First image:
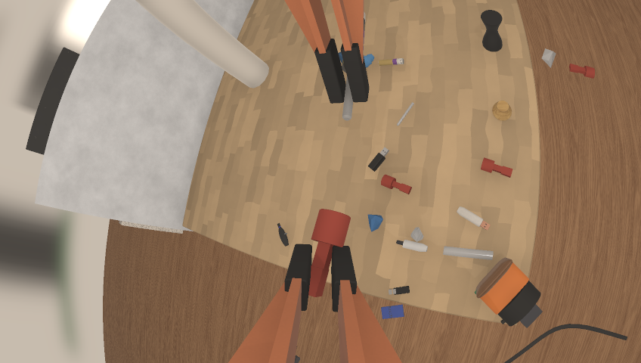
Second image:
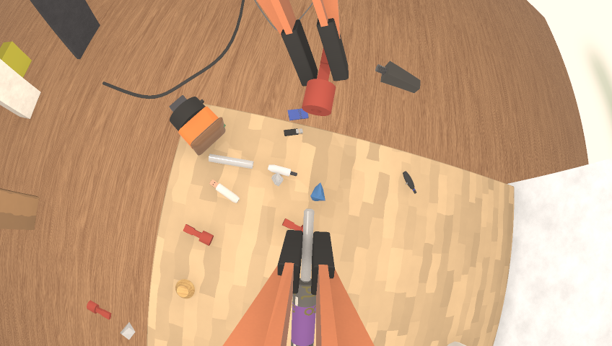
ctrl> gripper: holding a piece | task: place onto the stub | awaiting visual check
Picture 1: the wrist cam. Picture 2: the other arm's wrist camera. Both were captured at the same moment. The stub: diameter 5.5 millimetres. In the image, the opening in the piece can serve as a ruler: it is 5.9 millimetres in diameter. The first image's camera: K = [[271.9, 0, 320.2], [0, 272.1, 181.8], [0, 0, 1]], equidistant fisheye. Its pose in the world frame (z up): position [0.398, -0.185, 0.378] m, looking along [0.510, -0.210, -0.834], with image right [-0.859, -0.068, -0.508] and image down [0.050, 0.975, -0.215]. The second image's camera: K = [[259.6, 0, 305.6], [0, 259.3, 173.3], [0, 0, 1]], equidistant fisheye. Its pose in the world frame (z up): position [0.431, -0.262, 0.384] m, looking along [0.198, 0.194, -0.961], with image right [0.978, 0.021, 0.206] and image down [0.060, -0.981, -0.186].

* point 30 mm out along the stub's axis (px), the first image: (341, 166)
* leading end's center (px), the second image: (316, 110)
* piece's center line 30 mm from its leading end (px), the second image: (325, 65)

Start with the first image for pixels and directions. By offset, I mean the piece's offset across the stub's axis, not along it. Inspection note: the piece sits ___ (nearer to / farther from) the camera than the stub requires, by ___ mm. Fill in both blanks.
Farther from, 4.3 mm

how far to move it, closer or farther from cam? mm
closer, 4.3 mm

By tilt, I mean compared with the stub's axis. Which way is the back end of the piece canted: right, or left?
It's canted left.

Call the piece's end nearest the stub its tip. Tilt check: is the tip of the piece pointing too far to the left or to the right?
right
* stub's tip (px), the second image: (309, 208)
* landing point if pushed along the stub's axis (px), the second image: (311, 208)

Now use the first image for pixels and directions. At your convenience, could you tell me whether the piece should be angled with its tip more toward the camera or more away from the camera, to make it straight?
Away

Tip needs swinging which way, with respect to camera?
Away from the camera.
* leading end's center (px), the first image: (335, 213)
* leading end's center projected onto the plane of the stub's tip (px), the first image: (345, 122)
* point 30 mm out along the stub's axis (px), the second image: (311, 152)
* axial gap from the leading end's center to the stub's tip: 54.6 mm
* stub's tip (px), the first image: (346, 119)
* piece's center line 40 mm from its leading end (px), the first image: (314, 288)
